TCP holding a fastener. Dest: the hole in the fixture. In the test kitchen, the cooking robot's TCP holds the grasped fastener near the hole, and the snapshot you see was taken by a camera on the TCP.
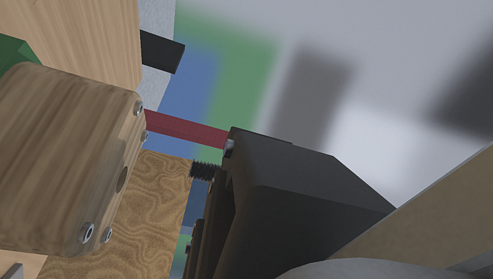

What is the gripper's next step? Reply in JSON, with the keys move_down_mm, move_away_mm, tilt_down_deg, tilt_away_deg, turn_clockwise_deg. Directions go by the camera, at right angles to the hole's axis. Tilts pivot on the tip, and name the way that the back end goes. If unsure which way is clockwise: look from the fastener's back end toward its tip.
{"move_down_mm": 8.2, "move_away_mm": -5.4, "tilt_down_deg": 0, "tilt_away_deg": 0, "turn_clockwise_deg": 0}
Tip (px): (189, 168)
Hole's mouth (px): (122, 179)
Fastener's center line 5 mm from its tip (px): (203, 171)
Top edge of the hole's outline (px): (126, 166)
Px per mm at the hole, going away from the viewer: 0.8
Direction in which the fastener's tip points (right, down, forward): [-0.94, -0.25, -0.21]
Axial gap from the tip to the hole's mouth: 19 mm
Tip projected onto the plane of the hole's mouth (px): (134, 155)
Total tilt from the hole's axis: 0 degrees
